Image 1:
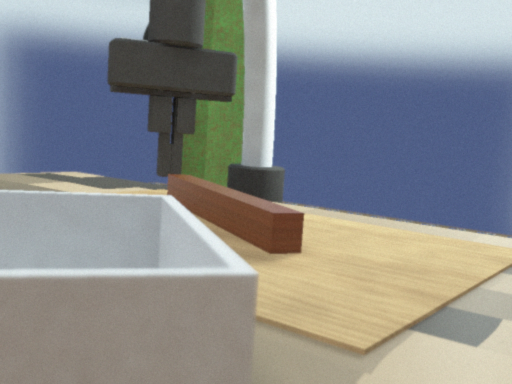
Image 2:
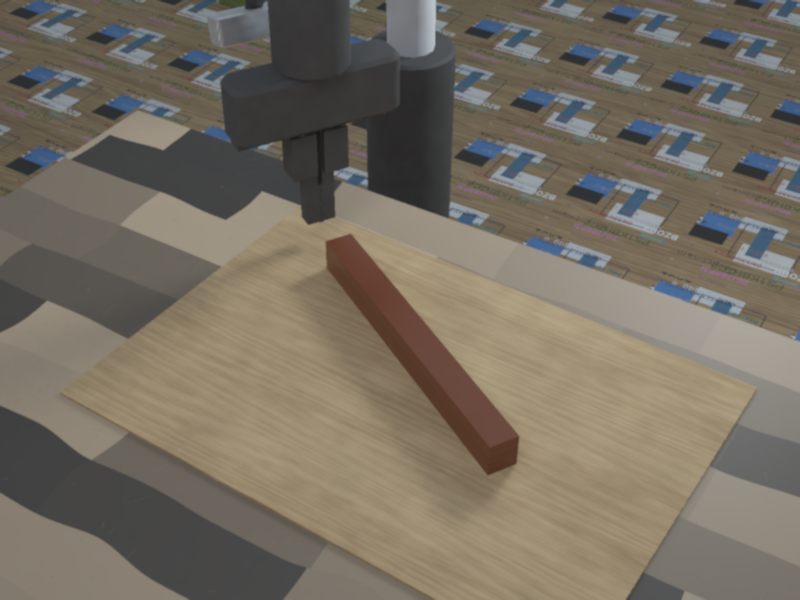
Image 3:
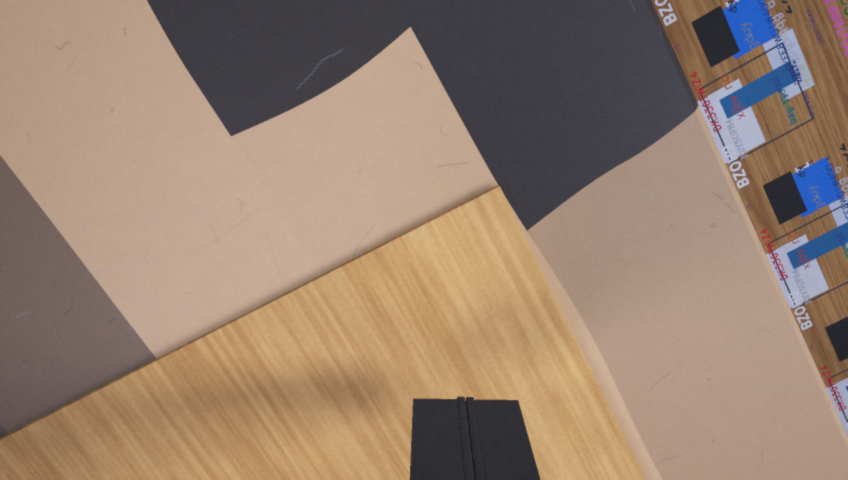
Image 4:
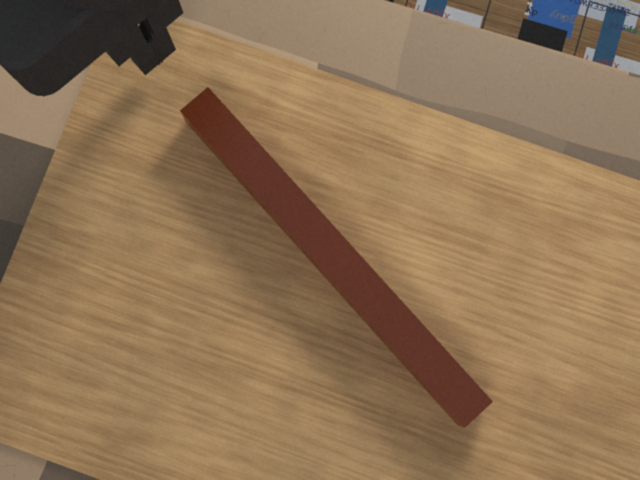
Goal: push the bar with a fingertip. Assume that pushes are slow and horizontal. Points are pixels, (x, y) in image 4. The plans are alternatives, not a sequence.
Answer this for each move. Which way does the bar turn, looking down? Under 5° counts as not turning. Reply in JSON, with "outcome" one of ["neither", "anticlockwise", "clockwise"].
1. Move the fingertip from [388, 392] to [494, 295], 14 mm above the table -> {"outcome": "anticlockwise"}
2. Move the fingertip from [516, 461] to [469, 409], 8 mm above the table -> {"outcome": "neither"}
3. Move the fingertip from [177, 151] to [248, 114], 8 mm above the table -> {"outcome": "clockwise"}
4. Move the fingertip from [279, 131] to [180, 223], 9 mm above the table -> {"outcome": "anticlockwise"}
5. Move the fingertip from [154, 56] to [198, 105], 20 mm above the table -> {"outcome": "neither"}
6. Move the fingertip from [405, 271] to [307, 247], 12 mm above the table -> {"outcome": "neither"}
